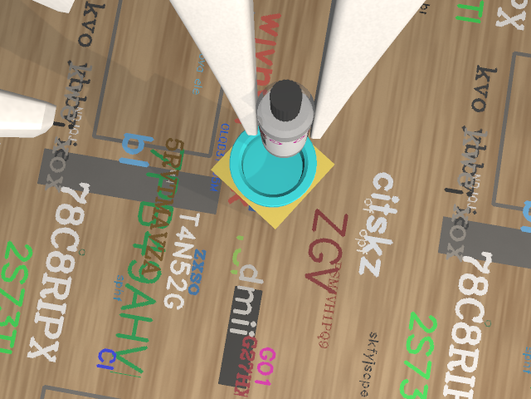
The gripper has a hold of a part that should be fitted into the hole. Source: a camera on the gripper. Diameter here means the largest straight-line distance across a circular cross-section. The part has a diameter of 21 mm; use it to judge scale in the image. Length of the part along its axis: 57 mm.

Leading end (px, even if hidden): [283, 136]
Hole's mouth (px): [273, 162]
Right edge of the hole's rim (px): [304, 162]
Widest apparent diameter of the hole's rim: 64 px
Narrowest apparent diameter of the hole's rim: 63 px
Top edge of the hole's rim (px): [273, 130]
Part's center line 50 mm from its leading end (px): [285, 102]
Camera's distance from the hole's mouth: 17.8 cm
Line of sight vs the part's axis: 13 degrees

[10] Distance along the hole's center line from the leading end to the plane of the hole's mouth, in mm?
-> Can't tell exactly from nearly end-on: probably 0 to 9 mm. A side view would settle it.
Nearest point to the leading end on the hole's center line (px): [273, 161]
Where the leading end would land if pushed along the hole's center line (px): [283, 137]
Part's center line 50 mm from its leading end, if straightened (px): [289, 103]

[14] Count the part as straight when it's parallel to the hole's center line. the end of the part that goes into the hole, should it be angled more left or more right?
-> left

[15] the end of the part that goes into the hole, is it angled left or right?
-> right

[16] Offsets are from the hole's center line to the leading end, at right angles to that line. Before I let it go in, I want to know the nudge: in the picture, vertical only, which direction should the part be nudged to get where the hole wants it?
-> Down

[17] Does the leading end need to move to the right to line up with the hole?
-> No

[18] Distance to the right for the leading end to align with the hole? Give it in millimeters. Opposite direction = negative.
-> -5.0
